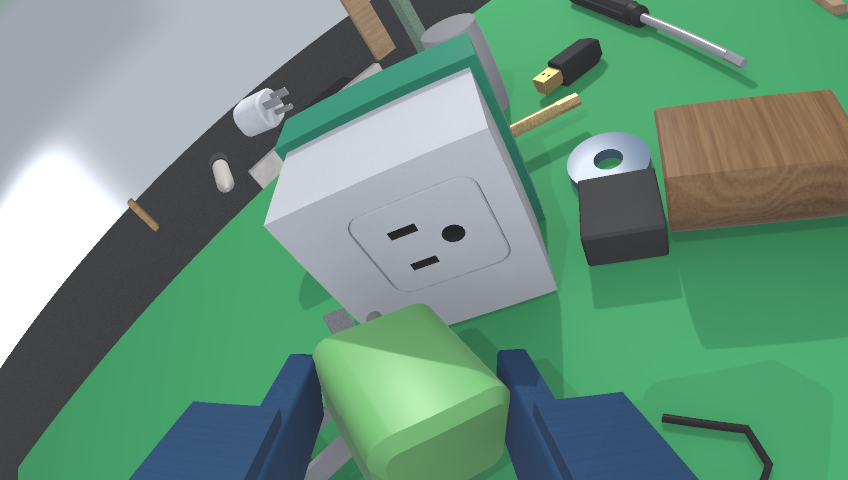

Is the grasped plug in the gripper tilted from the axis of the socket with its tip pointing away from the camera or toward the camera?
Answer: away
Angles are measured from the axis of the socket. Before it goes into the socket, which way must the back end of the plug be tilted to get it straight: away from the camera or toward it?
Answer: The back end must be tilted 18° away from the camera.
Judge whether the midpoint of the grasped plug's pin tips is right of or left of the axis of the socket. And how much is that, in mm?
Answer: left, 20.6 mm
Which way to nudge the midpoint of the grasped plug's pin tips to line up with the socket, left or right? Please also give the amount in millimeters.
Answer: right, 20.6 mm
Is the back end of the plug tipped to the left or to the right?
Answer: right
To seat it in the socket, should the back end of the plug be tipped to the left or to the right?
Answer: left
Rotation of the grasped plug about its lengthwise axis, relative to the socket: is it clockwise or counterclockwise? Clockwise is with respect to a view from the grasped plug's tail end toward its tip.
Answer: clockwise
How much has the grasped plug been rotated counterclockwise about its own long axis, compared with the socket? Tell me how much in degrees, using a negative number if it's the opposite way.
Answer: -26
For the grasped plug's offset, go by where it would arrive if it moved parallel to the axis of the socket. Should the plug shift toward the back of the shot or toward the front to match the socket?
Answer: Toward the front
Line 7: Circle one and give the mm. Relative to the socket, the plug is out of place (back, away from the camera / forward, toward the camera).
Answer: Back, away from the camera, 26.6 mm
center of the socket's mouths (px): [432, 241]
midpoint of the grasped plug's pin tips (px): [354, 324]
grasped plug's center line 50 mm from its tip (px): [443, 452]
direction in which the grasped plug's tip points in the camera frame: [-0.48, -0.42, 0.77]
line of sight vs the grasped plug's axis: 42 deg
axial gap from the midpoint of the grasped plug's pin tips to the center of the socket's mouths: 7.0 mm
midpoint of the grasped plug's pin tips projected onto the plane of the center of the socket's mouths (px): [355, 304]
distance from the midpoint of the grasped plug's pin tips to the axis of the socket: 33.6 mm
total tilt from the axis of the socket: 31 deg
